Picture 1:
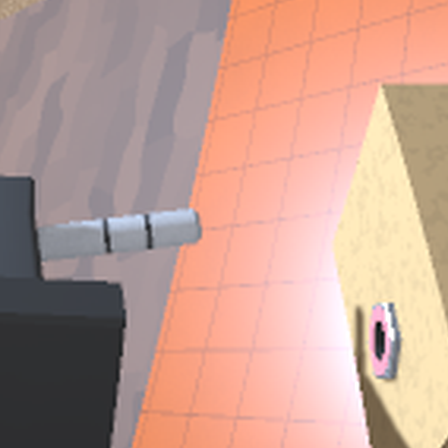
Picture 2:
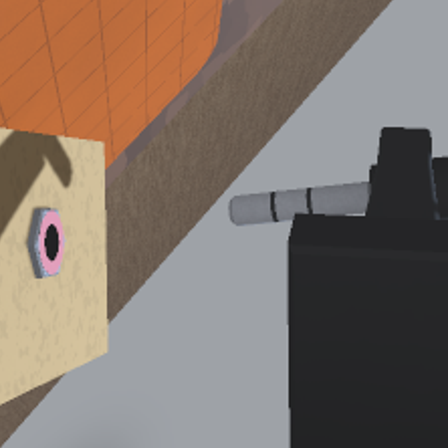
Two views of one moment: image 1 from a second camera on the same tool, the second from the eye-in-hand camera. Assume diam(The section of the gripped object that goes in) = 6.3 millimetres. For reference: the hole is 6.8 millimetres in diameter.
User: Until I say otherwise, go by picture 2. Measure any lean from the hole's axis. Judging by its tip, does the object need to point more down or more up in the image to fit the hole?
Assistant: up
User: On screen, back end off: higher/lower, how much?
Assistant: Higher, 5°
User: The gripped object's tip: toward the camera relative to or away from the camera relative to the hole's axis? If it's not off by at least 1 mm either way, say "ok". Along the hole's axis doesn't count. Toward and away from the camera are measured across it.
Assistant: Away
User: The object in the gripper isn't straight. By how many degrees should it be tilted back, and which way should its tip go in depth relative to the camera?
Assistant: 3°, tip toward the camera
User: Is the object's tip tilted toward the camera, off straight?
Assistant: No.
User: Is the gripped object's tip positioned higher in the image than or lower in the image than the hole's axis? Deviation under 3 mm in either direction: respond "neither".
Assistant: Higher
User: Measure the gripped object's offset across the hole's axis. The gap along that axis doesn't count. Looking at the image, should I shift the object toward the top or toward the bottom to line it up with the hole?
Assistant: Shift it toward the bottom of the image.
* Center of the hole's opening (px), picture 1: (379, 340)
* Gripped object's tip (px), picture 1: (199, 225)
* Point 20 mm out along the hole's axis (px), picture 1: (263, 345)
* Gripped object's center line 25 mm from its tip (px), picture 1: (62, 241)
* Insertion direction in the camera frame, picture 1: [1.00, -0.03, -0.09]
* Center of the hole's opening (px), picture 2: (51, 242)
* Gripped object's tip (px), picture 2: (231, 211)
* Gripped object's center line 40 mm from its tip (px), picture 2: (423, 191)
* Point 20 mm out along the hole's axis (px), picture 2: (159, 240)
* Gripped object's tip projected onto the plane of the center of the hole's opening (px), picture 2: (103, 214)
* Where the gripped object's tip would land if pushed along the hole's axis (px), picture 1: (345, 221)
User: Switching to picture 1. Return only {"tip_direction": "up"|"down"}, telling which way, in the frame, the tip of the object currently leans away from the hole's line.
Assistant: {"tip_direction": "up"}
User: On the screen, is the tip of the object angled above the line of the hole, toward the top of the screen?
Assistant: Yes
